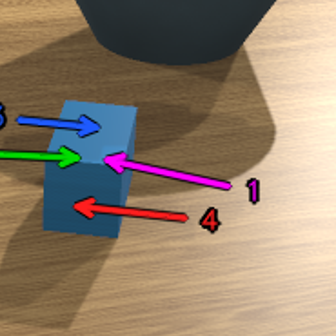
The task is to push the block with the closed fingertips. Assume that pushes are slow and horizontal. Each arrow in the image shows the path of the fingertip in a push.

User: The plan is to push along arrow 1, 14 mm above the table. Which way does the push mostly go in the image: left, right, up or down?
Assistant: left

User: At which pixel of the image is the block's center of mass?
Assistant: (90, 167)

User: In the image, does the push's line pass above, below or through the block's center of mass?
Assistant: Above it

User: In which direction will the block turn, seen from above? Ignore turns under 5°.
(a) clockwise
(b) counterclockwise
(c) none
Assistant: b
